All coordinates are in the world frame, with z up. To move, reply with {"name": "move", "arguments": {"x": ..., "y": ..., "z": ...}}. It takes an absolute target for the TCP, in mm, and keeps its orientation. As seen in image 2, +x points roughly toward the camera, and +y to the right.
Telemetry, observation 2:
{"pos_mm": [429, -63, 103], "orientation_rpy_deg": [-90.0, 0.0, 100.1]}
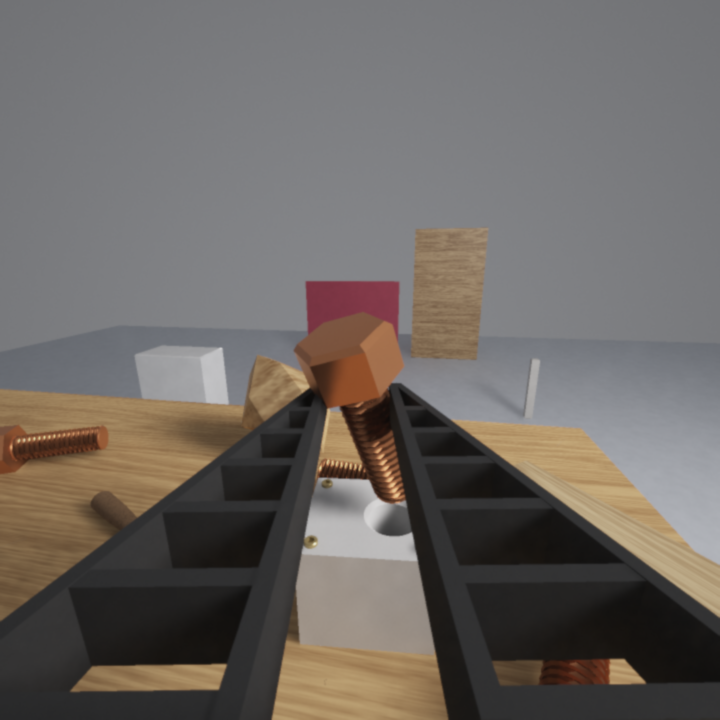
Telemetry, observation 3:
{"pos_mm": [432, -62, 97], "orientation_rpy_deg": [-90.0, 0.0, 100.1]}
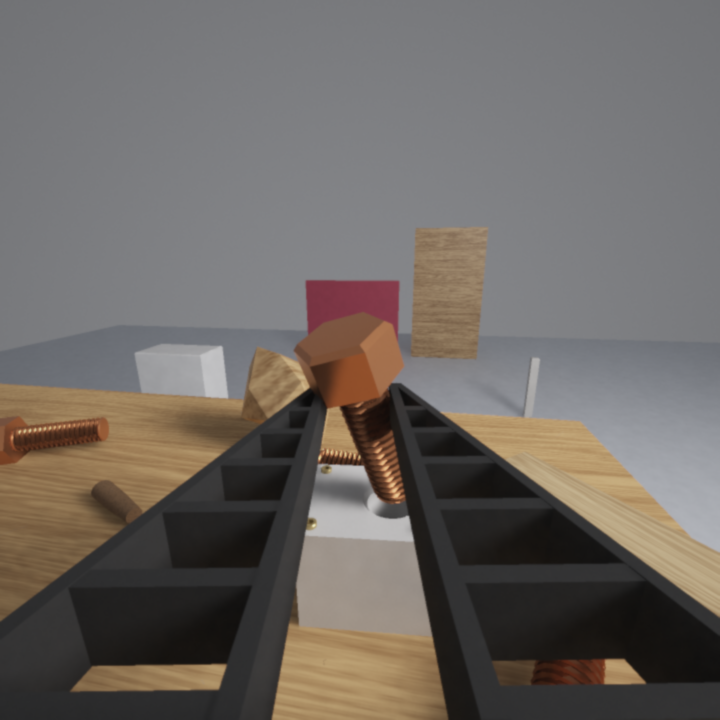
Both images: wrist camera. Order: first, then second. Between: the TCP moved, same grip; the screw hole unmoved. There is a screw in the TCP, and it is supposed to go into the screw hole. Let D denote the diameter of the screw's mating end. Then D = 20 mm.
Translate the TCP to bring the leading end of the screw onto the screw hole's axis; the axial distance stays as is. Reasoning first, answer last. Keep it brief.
Now at [432, -62, 97]
Move by [1, -2, 0]
x: 432 + 1 = 433
y: -62 - 2 = -64
z: 97 + 0 = 97
Answer: {"name": "move", "arguments": {"x": 433, "y": -64, "z": 97}}
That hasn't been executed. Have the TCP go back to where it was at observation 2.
{"name": "move", "arguments": {"x": 429, "y": -63, "z": 103}}
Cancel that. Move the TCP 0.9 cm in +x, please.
{"name": "move", "arguments": {"x": 441, "y": -62, "z": 97}}
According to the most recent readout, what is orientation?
[-90.0, 0.0, 100.1]
